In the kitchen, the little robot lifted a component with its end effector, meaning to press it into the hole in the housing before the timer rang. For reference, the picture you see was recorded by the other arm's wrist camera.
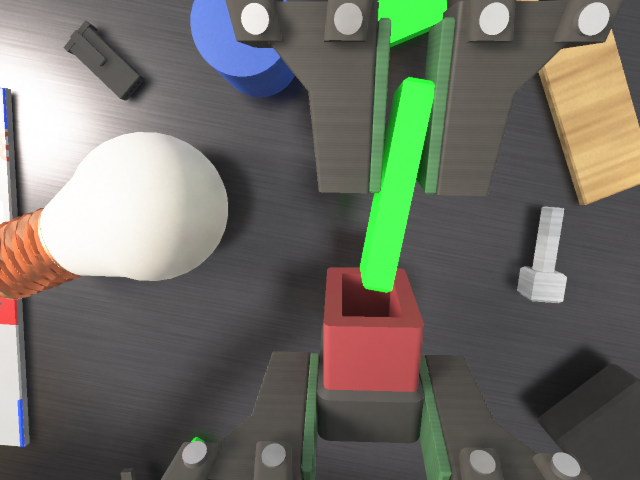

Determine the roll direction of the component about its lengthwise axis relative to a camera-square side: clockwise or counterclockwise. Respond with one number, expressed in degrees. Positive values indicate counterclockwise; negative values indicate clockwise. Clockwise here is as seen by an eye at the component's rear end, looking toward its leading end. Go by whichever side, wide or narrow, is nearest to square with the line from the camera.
7.7
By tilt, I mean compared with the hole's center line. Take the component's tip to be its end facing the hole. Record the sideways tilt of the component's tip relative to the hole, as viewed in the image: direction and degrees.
Left, 8.6°
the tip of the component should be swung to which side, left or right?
right
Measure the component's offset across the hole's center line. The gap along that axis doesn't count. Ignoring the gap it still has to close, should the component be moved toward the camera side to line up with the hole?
No
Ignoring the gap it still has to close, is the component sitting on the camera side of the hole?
Yes
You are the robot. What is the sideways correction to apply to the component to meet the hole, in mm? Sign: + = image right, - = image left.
-0.9 mm
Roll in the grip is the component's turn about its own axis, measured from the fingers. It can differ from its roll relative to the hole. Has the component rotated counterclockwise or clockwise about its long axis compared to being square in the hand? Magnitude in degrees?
0.8° counterclockwise
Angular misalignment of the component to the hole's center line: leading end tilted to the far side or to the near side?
Near side
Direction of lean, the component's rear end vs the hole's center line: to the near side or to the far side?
Far side
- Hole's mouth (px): (369, 293)
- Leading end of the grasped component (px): (373, 281)
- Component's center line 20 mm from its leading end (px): (392, 188)
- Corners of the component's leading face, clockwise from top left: (362, 271), (380, 275), (386, 292), (366, 288)
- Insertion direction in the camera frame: [0.00, 0.93, 0.36]
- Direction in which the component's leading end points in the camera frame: [-0.17, 0.96, 0.20]
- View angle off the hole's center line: 62.2°
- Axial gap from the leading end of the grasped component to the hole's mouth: 7.6 mm
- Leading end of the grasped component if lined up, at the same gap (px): (370, 264)
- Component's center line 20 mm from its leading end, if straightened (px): (378, 189)
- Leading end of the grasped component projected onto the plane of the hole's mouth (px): (372, 312)
